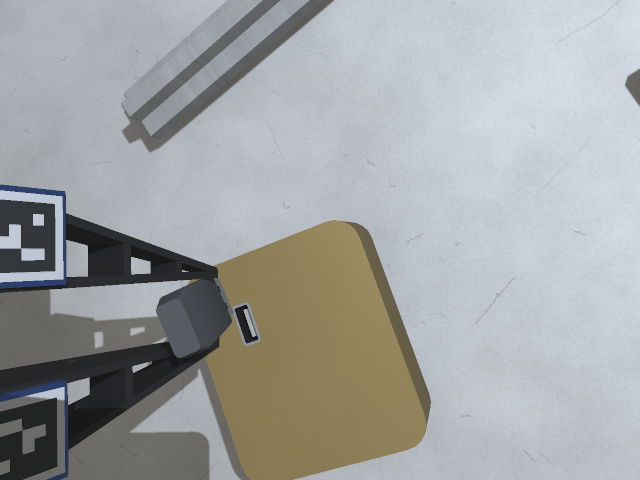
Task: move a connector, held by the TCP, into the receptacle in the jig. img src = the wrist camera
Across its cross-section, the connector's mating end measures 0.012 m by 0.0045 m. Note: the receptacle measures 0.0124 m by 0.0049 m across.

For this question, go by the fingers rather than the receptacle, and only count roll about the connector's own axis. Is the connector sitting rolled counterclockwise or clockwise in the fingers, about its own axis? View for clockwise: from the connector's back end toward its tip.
counterclockwise
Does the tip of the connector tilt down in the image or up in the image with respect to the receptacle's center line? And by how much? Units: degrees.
up, 6°
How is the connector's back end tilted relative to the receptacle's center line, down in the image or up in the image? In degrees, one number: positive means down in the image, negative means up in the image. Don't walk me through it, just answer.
+6
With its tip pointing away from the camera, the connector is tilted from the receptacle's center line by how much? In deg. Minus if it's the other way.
+15
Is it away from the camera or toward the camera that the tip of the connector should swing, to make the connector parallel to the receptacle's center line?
toward
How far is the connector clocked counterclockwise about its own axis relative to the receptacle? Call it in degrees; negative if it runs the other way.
+3
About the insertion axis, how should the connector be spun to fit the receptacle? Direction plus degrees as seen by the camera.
CW 3°
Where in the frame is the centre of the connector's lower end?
(219, 297)
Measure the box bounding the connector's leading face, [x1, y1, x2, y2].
[204, 276, 234, 318]
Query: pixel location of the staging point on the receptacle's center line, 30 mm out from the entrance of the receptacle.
(203, 341)
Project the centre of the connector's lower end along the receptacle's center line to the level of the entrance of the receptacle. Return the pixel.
(244, 291)
